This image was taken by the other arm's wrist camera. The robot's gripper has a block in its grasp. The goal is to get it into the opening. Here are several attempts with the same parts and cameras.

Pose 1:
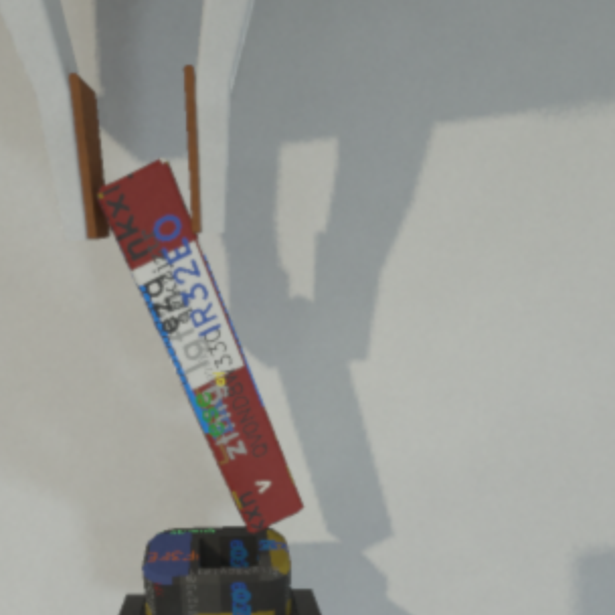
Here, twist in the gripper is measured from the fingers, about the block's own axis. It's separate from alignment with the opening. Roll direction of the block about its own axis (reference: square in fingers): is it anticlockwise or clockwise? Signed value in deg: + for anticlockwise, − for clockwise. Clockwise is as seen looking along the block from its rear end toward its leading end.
11

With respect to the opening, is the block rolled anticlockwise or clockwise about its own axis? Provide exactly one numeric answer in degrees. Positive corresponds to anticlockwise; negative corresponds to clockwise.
11

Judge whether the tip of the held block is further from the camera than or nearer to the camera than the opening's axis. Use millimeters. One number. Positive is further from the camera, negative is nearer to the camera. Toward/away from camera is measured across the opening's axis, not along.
5

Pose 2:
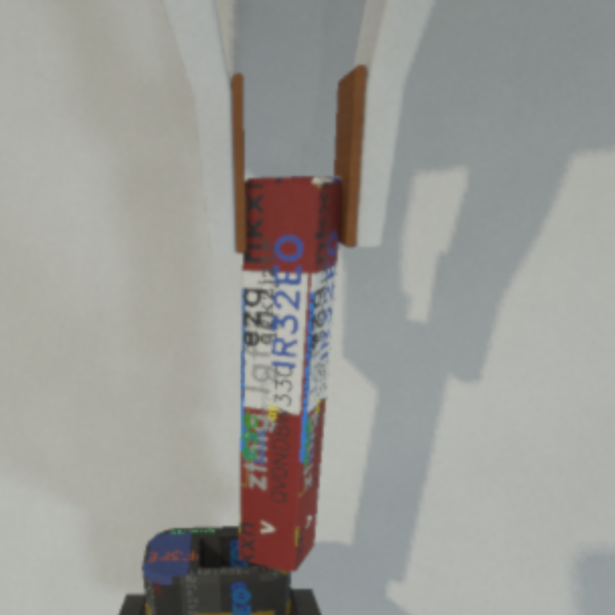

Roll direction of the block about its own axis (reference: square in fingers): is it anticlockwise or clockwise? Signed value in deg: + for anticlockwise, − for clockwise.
-26

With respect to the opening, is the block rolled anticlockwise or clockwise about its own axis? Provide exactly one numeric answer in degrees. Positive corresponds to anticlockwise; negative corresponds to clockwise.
-26

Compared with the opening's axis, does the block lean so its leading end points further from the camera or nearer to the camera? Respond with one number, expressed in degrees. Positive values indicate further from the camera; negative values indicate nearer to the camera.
0

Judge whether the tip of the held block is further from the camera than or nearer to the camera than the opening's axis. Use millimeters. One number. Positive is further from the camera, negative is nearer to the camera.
-4

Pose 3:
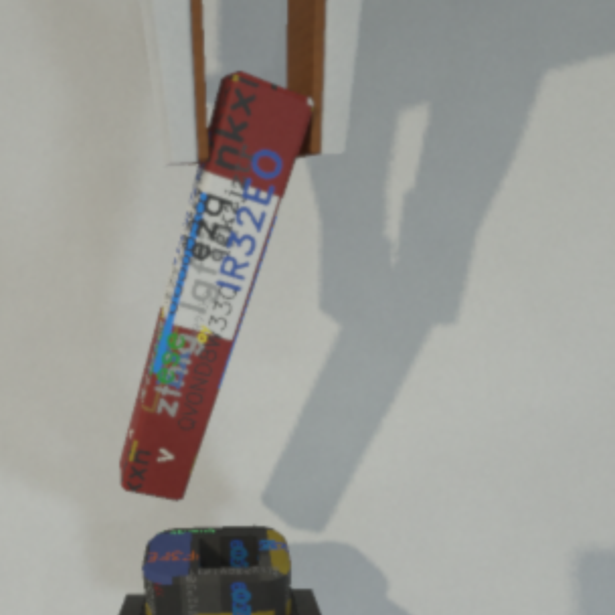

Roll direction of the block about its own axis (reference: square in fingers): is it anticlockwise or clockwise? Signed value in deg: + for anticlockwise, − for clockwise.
-1

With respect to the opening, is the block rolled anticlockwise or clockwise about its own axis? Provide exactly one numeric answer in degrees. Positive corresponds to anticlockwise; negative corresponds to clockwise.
10

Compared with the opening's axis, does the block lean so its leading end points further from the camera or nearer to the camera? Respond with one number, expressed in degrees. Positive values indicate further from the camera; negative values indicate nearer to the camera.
3

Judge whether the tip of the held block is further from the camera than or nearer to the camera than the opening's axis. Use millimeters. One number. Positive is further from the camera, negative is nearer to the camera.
-1

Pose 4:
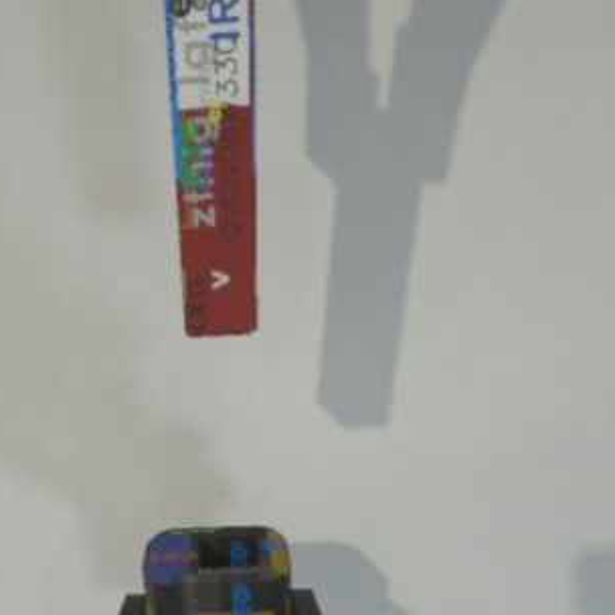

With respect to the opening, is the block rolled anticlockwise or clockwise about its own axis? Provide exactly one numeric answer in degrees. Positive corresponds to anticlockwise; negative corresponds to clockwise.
0

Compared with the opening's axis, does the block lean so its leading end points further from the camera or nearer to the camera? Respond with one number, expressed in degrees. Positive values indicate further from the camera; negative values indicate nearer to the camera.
0

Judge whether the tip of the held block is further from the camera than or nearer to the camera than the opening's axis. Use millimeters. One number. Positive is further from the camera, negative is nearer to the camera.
0

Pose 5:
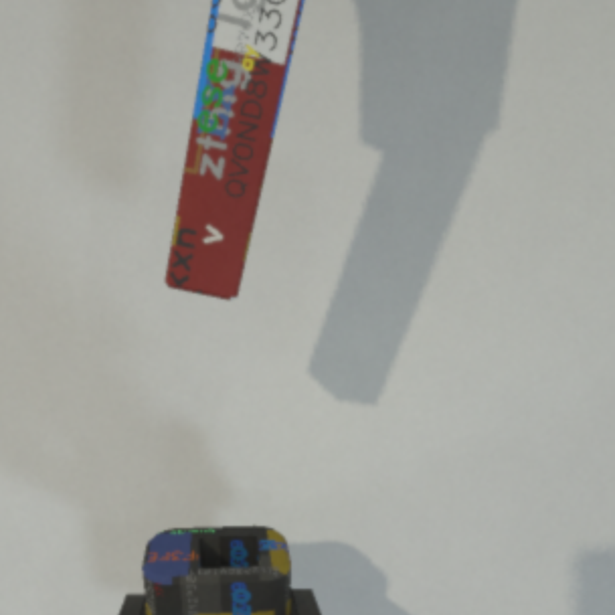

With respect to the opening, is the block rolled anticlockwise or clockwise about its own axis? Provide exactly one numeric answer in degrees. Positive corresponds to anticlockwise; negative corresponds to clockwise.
2

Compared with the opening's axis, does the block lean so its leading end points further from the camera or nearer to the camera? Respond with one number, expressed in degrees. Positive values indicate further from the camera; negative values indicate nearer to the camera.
1

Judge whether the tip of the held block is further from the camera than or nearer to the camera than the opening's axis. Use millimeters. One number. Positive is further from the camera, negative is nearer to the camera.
0

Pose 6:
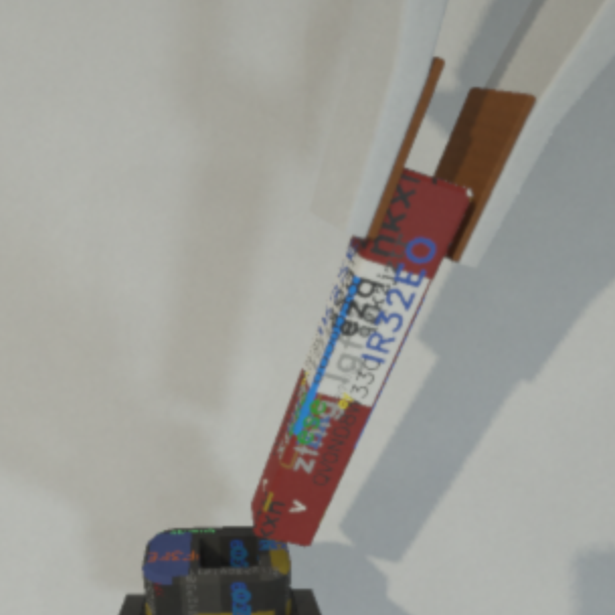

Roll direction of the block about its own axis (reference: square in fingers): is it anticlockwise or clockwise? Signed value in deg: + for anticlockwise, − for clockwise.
-14

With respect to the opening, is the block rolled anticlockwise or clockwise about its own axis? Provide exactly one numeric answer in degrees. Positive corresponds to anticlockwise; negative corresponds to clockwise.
2

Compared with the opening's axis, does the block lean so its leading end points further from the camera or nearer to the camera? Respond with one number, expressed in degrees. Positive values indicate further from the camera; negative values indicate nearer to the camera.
5

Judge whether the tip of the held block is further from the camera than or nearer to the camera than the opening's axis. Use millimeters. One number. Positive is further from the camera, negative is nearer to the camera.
3

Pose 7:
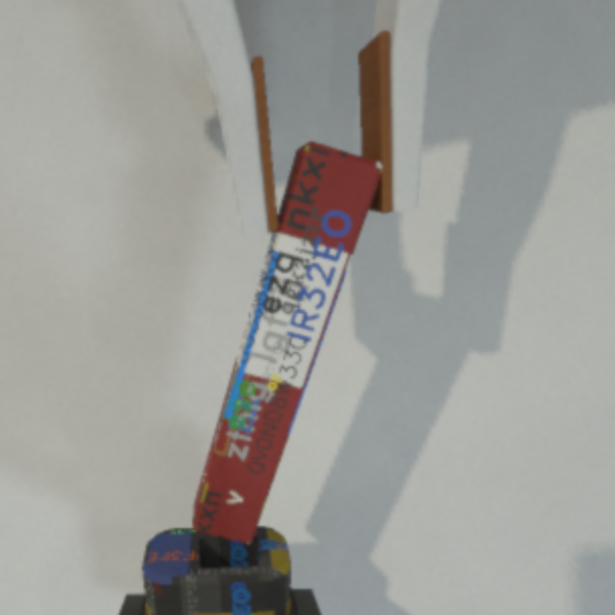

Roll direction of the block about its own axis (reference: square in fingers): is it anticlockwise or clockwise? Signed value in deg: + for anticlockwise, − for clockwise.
0

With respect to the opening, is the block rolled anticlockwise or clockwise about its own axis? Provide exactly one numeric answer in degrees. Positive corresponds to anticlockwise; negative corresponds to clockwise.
0

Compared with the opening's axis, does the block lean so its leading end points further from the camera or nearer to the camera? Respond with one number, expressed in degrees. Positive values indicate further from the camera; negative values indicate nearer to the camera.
-1

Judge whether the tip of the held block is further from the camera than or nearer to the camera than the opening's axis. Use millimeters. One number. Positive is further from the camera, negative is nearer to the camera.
-2

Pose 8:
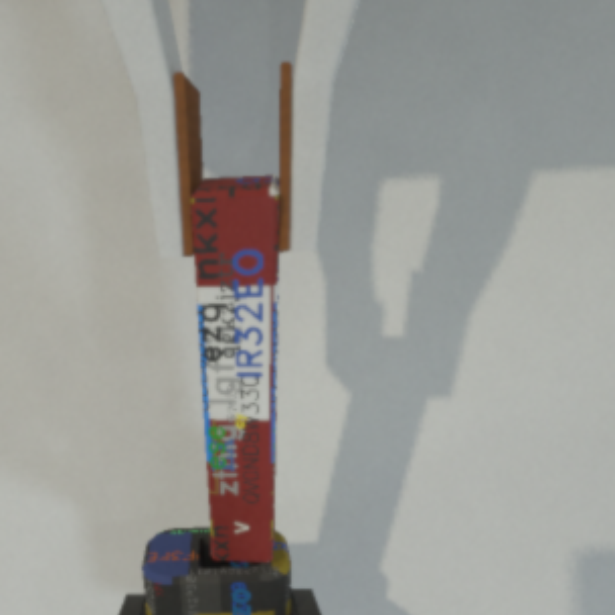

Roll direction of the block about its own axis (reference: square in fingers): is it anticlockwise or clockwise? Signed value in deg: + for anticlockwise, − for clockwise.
0

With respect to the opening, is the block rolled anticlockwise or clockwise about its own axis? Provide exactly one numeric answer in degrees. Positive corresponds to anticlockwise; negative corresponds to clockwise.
-6

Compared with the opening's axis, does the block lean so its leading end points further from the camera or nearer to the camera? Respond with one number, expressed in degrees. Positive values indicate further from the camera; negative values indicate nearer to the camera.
8

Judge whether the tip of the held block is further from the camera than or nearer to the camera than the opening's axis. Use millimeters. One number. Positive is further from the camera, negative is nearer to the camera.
-1
